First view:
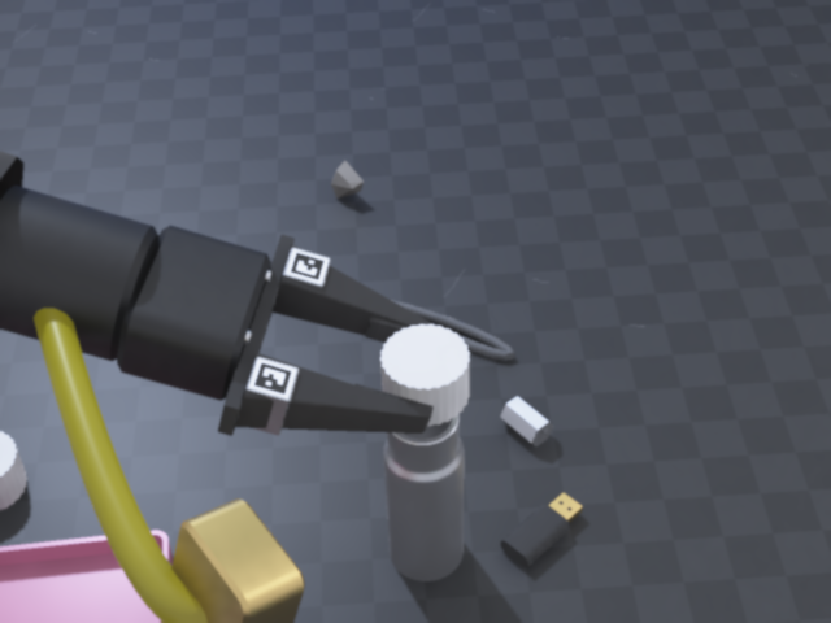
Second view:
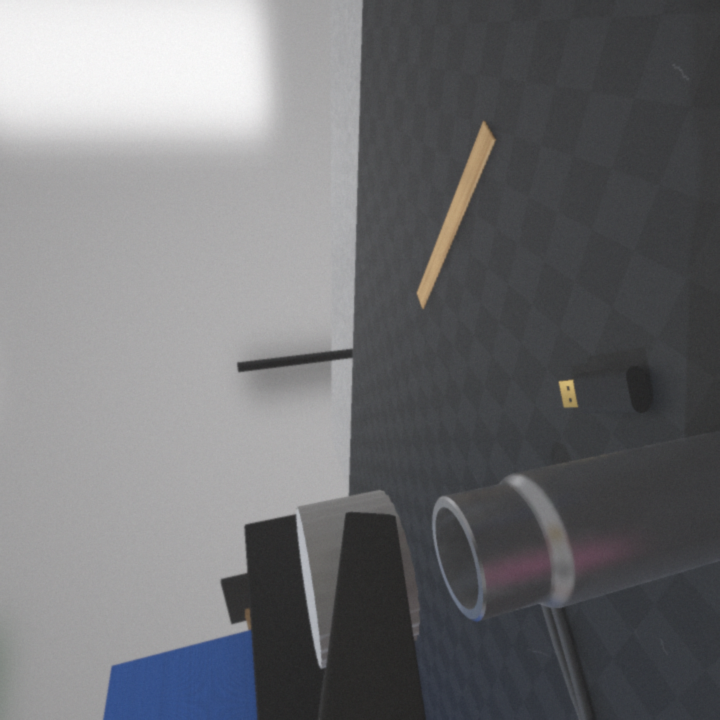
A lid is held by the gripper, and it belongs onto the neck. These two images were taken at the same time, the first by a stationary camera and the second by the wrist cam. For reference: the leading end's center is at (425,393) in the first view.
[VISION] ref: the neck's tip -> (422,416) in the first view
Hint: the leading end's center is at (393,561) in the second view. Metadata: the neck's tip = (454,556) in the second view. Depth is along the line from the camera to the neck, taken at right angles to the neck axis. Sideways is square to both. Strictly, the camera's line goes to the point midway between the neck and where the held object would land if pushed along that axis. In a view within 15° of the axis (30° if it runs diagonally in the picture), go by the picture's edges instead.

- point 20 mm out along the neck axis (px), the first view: (421,383)
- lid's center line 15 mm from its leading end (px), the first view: (425,367)
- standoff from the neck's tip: 16.4 mm
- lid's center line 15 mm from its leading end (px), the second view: (335,575)
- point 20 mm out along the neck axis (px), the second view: (381,574)
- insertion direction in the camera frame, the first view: [0.02, 0.71, 0.70]
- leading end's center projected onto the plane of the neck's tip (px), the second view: (453,547)

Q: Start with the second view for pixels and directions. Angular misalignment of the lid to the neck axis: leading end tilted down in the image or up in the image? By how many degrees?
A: 0°
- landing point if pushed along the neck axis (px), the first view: (426,419)

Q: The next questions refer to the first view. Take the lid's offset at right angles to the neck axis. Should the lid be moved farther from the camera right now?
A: Yes

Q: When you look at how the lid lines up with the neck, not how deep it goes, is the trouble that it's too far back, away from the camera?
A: No

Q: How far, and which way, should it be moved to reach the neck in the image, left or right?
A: 1.6 mm left
